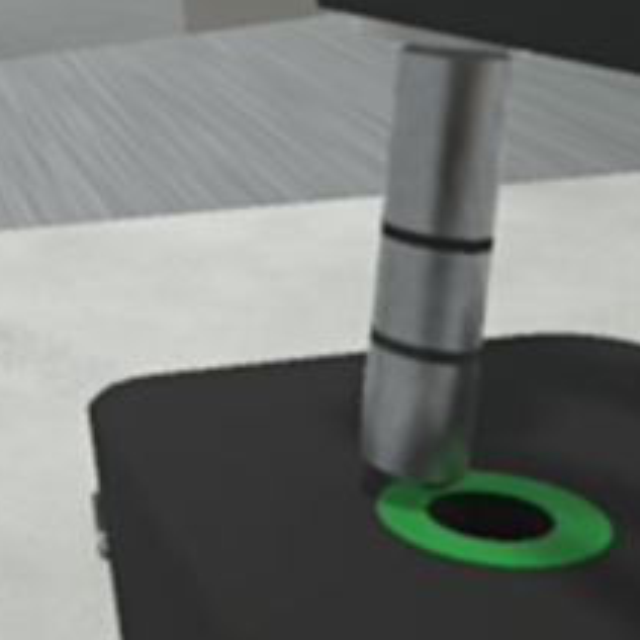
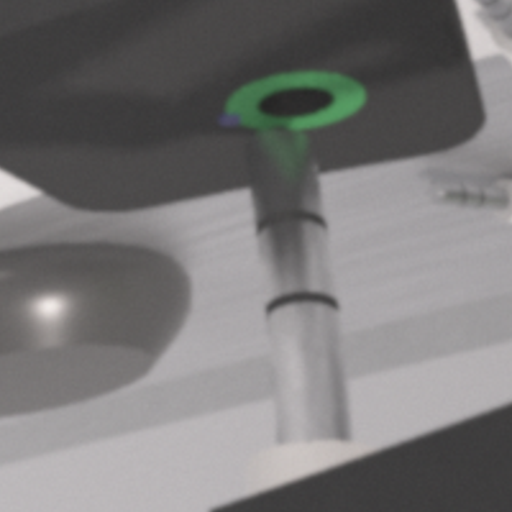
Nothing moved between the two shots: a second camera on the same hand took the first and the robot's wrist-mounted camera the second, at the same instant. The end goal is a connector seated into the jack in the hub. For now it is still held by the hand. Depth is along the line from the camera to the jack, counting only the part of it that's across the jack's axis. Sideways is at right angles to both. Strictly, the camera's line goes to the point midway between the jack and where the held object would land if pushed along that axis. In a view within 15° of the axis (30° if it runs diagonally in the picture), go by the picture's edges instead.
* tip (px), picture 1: (410, 473)
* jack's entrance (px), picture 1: (488, 515)
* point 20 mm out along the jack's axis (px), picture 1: (450, 217)
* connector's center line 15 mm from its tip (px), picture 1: (432, 261)
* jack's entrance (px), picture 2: (295, 102)
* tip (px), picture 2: (277, 139)
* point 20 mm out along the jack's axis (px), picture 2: (332, 328)
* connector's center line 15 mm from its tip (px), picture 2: (299, 291)
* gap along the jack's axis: 2 mm
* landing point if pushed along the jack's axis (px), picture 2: (273, 121)
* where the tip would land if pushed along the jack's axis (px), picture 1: (413, 498)
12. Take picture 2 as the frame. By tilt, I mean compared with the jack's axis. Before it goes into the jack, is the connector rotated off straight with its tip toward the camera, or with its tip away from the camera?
It's rotated with its tip away from the camera.
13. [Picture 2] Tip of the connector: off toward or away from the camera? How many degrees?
Away, 11.4°
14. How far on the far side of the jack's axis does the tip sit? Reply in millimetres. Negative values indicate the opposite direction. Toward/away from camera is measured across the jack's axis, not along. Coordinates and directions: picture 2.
4
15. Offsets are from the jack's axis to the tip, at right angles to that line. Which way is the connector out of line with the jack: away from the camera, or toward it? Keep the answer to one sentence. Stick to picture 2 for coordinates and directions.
It is out of line away from the camera.
